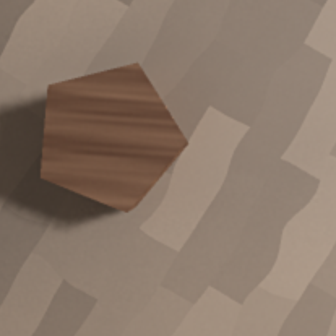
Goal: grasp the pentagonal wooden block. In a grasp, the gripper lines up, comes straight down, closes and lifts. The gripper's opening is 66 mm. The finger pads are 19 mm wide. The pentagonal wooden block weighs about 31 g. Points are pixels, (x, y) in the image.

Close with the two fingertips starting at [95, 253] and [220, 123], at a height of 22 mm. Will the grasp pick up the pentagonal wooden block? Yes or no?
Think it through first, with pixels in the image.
Way in: clear.
The fingers overlap it by 5 mm from their tips.
Width at the pads: 36 mm
Once gripped, the pads press on it about 20° from head-on.
Weight: about 31 g
Center of mass: [113, 137], 21 mm horizontally from the middle of where it's gripped
The pads can hold that.
Answer: Yes
